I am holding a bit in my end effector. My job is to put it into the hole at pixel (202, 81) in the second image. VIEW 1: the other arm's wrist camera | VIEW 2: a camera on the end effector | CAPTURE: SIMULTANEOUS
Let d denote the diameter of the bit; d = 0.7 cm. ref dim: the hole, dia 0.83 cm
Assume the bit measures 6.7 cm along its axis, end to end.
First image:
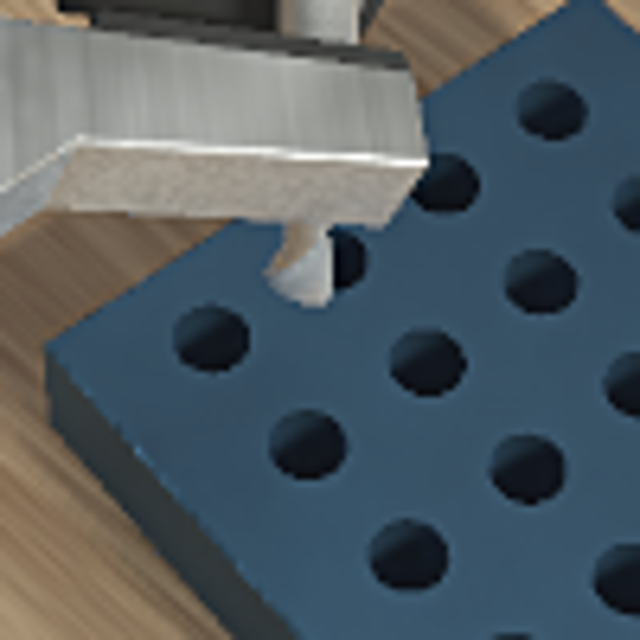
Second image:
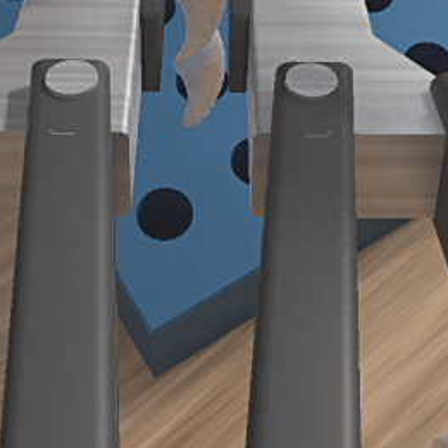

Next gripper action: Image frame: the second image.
Move the bit 14.2 mm away from the viewer. Then guide it straight in.
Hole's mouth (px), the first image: (426, 362)
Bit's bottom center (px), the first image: (297, 287)
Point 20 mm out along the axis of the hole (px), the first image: (442, 260)
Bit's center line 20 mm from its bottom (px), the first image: (306, 173)
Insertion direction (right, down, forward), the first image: [-0.02, 0.57, 0.82]
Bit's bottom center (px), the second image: (198, 108)
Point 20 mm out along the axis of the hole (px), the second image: (202, 9)
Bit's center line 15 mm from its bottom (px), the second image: (198, 50)
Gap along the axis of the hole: 16.8 mm
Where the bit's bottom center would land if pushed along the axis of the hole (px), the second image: (198, 164)
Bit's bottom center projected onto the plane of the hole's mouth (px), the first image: (291, 371)
